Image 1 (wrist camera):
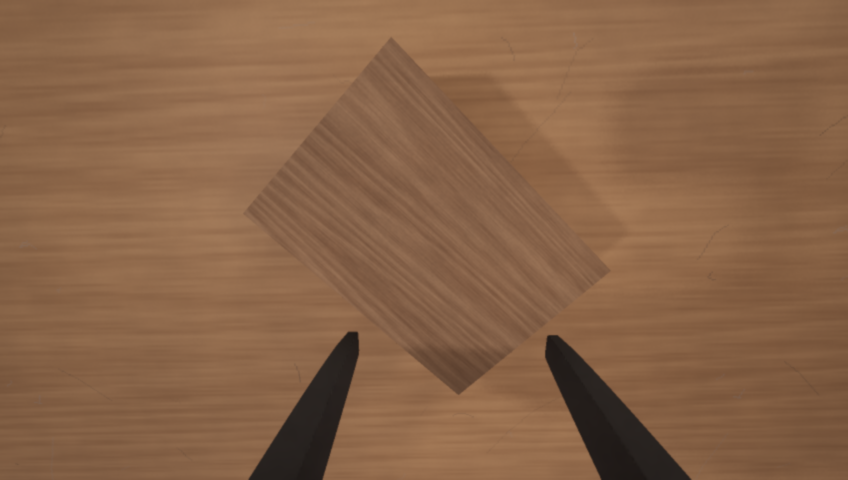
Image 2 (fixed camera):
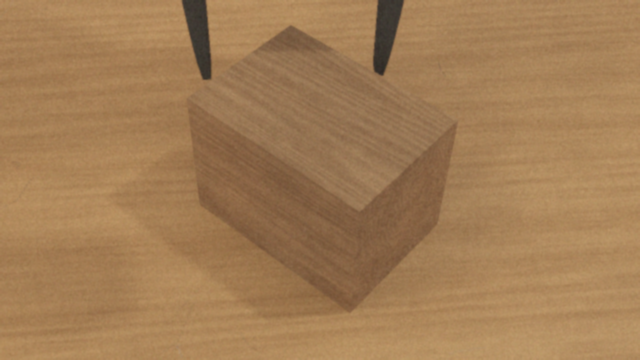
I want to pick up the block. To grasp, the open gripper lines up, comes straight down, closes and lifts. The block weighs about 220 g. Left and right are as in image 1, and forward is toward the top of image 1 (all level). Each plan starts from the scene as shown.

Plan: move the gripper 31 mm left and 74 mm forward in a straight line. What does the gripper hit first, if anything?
The block

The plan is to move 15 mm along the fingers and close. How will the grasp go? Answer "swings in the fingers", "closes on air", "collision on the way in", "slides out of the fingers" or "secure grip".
slides out of the fingers

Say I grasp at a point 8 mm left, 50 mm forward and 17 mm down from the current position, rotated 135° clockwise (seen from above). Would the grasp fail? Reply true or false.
false

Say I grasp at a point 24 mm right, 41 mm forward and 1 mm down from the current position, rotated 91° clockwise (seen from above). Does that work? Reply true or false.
false

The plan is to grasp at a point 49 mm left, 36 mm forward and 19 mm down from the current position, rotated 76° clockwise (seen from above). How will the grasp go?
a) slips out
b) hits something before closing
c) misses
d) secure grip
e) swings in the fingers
a

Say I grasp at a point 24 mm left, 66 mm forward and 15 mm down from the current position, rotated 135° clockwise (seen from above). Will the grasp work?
Yes

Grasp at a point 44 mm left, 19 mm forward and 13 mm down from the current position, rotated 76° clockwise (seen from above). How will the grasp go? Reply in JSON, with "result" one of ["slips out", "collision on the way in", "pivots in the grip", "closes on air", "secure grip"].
{"result": "collision on the way in"}

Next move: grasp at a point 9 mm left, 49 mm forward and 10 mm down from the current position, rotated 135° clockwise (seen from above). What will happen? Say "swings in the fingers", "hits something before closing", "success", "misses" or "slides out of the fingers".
success

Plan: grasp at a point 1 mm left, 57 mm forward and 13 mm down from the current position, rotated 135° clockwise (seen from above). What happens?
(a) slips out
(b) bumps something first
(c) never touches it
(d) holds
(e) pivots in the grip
b

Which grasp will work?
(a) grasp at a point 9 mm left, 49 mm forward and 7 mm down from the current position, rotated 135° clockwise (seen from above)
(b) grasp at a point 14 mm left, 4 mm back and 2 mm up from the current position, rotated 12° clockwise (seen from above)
(a)
